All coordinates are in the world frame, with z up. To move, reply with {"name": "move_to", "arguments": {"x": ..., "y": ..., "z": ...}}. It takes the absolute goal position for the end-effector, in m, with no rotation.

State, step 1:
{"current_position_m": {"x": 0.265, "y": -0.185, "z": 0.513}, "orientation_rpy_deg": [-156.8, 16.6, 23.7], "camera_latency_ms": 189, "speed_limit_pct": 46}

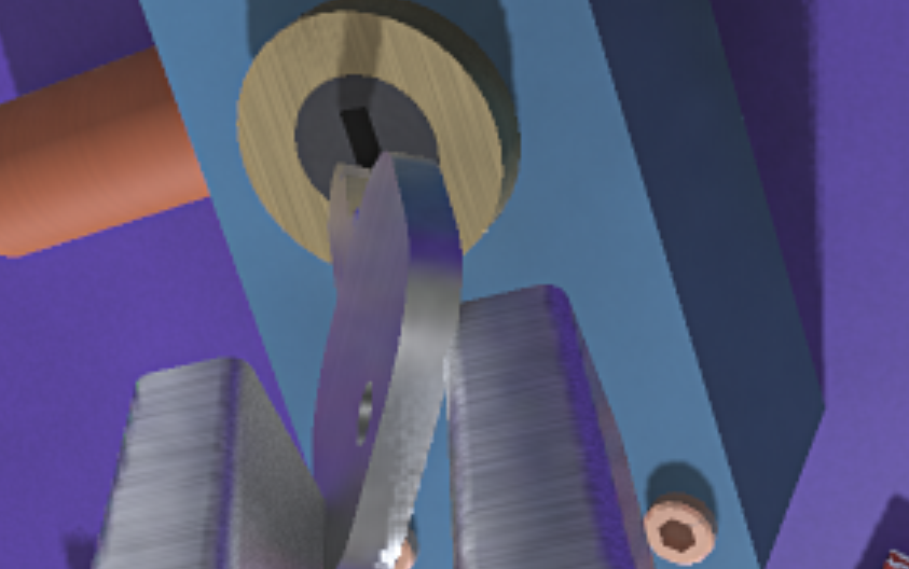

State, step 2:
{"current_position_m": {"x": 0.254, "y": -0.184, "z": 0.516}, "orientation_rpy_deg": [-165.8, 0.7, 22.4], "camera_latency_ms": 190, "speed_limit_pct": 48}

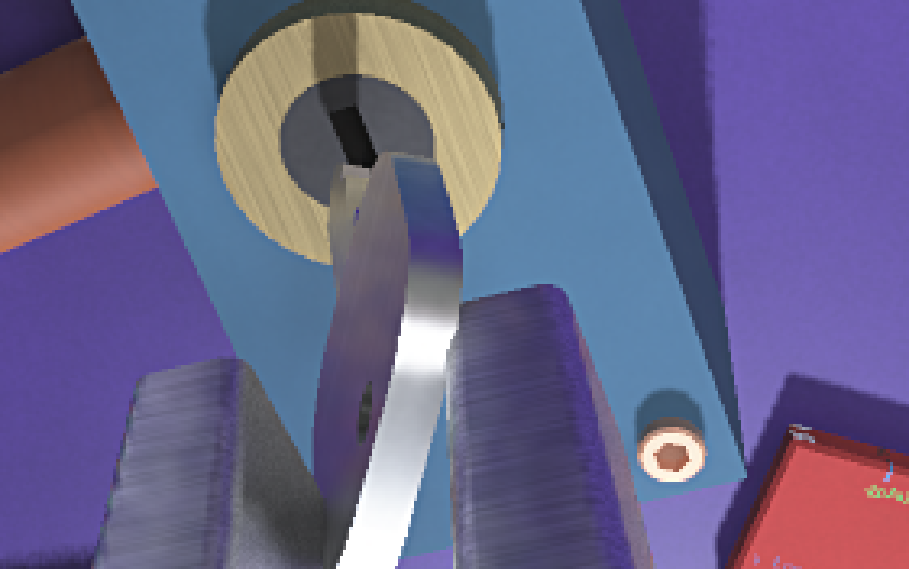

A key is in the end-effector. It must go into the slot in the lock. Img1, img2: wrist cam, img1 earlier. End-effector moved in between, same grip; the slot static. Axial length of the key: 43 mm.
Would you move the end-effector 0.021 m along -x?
{"name": "move_to", "arguments": {"x": 0.233, "y": -0.184, "z": 0.516}}

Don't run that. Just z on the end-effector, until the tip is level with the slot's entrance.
{"name": "move_to", "arguments": {"x": 0.254, "y": -0.184, "z": 0.514}}
